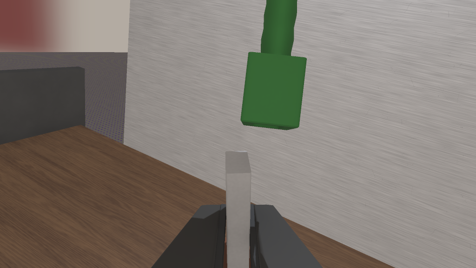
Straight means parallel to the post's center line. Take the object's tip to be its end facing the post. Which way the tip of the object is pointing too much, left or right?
It points too much to the left.

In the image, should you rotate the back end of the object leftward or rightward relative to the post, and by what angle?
Leftward, 5°

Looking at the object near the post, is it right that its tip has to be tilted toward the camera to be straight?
No

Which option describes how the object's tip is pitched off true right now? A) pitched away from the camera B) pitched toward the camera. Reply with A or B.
B

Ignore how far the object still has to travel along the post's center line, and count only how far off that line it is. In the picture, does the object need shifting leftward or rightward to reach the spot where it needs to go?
It needs shifting leftward.

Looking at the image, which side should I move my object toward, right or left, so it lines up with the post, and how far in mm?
Left, 7.2 mm
